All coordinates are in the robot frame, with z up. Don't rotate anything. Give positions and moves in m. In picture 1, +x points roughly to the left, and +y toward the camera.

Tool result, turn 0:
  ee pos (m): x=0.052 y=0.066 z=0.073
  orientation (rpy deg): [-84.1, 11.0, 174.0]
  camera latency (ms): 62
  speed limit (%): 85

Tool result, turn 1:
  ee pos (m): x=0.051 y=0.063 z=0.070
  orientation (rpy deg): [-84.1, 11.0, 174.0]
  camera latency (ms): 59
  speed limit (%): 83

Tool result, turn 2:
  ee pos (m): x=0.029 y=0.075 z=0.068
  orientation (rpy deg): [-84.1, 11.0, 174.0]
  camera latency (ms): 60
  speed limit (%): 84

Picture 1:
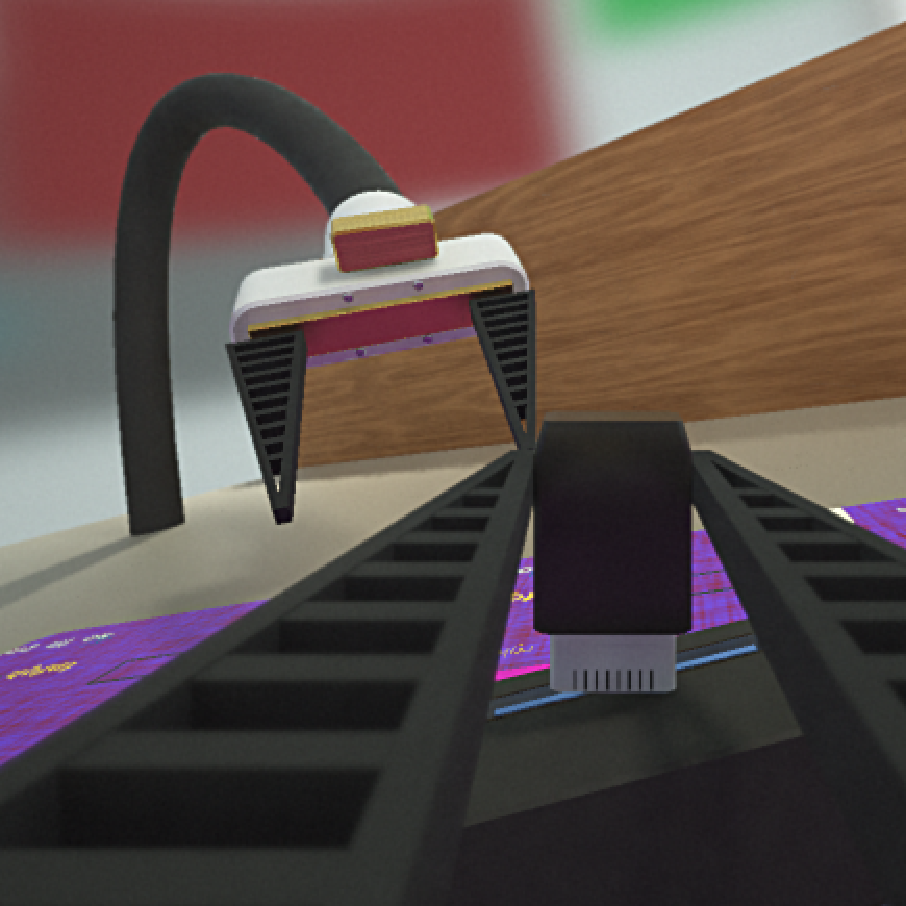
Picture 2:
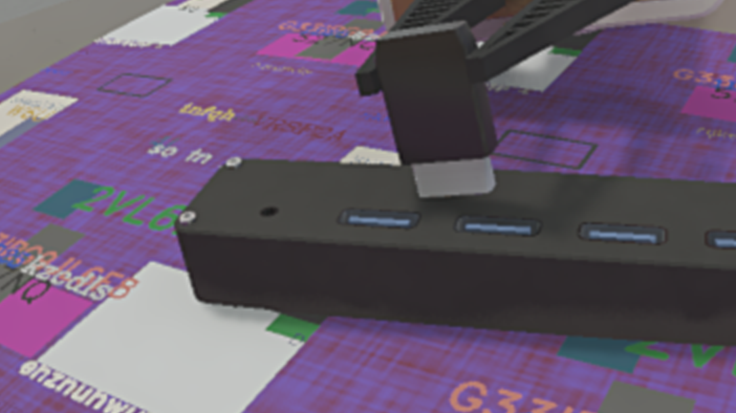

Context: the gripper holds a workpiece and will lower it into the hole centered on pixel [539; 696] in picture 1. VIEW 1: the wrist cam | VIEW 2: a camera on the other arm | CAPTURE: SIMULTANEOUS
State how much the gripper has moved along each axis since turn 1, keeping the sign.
x=-0.022 y=0.012 z=-0.002
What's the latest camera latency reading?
60 ms
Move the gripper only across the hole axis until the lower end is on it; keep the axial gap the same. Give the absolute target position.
x=0.043 y=0.064 z=0.068
